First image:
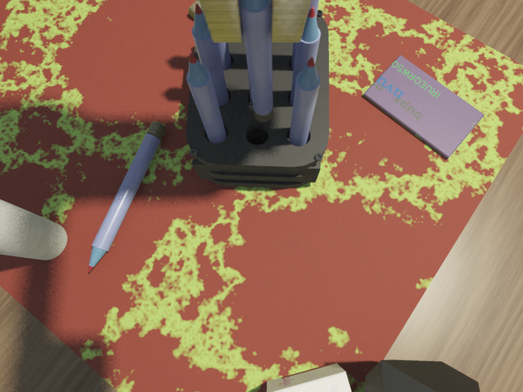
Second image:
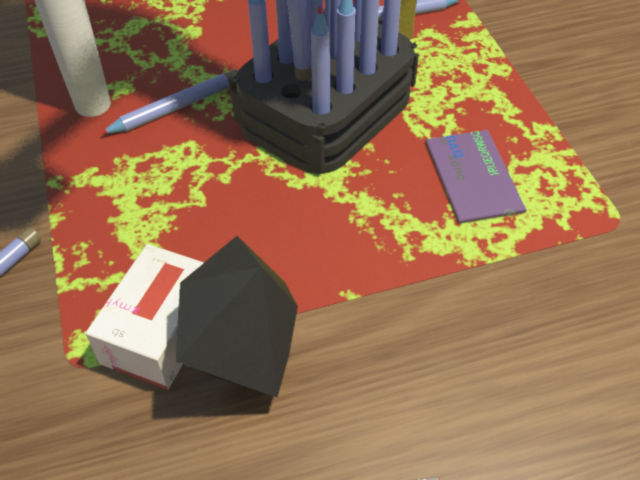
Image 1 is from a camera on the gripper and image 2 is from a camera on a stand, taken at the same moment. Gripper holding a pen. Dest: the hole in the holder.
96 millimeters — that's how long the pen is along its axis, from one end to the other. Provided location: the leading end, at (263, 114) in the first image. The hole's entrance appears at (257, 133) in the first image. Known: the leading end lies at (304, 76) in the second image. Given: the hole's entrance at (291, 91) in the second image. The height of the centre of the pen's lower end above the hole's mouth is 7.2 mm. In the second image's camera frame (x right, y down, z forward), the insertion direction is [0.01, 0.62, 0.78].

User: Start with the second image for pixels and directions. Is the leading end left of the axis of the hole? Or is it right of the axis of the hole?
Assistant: Right
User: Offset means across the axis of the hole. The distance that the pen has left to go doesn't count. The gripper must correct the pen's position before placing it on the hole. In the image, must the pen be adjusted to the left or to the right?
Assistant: To the left
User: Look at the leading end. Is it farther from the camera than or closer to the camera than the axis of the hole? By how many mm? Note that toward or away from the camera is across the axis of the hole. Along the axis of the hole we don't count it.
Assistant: Farther, 3.7 mm
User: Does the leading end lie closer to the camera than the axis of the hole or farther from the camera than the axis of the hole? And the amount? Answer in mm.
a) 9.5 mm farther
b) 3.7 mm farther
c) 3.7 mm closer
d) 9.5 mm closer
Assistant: b
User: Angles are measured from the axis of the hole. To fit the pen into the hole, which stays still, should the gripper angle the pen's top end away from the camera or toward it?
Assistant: Angle the top end 2.1 degrees away from the camera.
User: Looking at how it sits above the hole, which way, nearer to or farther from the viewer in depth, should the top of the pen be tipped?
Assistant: Away from the viewer
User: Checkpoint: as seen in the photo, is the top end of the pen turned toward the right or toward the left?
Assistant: left
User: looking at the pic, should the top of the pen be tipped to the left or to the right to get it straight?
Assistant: right
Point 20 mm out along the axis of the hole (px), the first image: (255, 115)
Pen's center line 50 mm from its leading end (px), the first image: (259, 58)
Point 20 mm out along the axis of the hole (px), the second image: (290, 62)
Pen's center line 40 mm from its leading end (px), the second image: (298, 17)
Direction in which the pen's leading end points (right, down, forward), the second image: [0.06, 0.59, 0.80]
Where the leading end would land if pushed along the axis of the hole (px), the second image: (304, 86)
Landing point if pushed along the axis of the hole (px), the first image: (263, 120)
